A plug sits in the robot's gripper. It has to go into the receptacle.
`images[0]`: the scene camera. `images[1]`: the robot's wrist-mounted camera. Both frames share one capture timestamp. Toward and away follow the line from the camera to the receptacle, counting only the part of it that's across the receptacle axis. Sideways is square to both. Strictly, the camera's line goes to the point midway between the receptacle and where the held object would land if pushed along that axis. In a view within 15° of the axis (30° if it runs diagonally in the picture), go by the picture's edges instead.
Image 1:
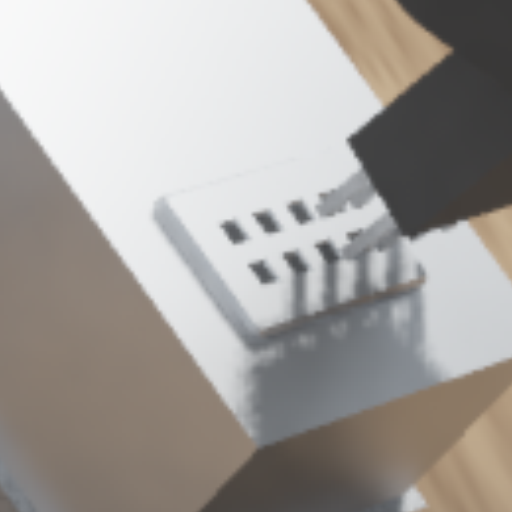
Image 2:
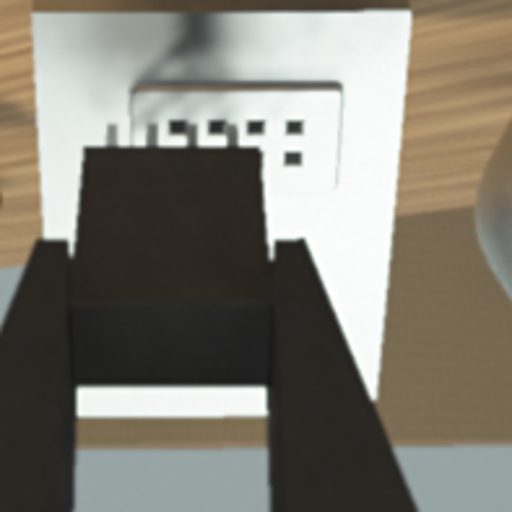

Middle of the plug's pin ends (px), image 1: (383, 218)
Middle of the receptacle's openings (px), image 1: (299, 237)
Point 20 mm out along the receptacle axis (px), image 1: (458, 63)
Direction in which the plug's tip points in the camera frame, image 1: [-0.69, 0.46, 0.56]
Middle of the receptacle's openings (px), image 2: (236, 143)
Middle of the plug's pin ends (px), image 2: (172, 145)
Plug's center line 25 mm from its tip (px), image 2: (171, 311)
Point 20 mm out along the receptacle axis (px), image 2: (244, 290)
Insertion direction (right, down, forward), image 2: [-0.02, -0.58, 0.81]
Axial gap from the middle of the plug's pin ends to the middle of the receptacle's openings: 2 mm
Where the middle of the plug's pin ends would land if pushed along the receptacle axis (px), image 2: (172, 129)
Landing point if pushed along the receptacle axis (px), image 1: (364, 238)
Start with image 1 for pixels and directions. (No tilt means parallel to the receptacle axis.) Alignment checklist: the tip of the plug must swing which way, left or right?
right
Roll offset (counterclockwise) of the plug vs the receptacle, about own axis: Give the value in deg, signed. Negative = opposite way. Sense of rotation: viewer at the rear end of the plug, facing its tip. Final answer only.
0.0
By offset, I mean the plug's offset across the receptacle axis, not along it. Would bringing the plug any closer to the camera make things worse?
No
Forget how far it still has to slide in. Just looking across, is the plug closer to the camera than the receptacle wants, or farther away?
farther away
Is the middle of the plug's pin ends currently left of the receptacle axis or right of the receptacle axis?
Right
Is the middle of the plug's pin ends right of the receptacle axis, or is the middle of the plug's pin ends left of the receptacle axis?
Right
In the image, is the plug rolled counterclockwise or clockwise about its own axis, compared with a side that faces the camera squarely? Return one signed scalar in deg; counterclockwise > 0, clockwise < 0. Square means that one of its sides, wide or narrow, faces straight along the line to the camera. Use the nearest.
-14.3
